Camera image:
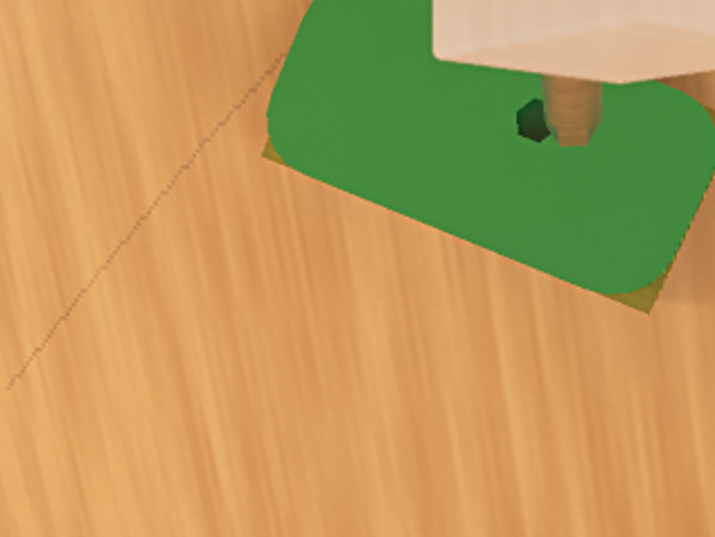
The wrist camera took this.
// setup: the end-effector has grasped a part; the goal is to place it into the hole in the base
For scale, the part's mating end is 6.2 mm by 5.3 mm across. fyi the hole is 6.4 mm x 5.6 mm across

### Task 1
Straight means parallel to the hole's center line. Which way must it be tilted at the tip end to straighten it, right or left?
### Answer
right
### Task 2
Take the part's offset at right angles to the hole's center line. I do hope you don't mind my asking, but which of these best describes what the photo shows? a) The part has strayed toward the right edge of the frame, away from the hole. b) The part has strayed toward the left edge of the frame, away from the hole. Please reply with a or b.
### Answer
a
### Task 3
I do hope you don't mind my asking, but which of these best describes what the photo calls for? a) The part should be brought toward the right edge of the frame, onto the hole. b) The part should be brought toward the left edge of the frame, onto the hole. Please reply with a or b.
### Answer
b
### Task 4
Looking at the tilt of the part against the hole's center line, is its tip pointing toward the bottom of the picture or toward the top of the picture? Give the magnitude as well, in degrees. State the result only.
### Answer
6° down
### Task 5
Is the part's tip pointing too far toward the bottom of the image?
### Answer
Yes
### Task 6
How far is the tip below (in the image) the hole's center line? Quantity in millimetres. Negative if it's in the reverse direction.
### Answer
5.2
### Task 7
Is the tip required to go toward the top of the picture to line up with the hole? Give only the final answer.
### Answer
Yes
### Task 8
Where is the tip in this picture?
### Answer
(573, 123)
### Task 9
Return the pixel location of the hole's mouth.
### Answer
(537, 120)
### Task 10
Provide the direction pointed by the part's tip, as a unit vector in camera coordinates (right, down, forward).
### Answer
[0.28, 0.00, 0.96]
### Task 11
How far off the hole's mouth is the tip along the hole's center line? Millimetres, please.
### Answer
Unclear when looking along the axis: probably 41 to 72 mm. A side view would settle it.
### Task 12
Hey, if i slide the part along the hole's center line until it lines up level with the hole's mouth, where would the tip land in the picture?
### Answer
(597, 156)
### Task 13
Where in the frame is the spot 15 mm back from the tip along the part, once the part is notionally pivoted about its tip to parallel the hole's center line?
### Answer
(564, 111)
